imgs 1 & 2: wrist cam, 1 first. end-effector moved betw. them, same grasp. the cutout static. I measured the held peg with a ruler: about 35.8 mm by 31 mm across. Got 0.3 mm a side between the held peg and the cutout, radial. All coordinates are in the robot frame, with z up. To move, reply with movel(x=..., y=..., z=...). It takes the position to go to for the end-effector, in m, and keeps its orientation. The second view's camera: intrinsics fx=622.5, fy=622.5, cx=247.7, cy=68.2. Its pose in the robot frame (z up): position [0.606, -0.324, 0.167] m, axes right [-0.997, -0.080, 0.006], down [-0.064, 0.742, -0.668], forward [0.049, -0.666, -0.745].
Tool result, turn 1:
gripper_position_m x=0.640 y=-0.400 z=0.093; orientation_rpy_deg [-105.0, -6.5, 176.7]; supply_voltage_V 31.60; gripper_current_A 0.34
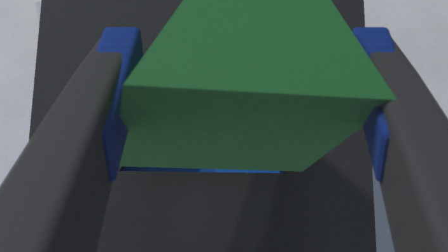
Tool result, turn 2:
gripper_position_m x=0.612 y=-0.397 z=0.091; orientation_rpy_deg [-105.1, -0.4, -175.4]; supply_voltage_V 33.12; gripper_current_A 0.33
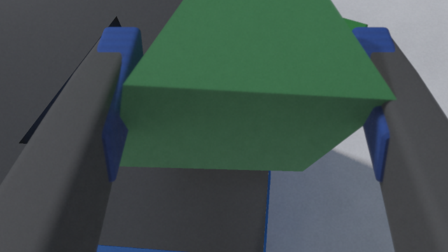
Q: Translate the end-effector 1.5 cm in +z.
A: movel(x=0.612, y=-0.397, z=0.106)

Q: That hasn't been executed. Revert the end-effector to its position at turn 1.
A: movel(x=0.640, y=-0.400, z=0.093)
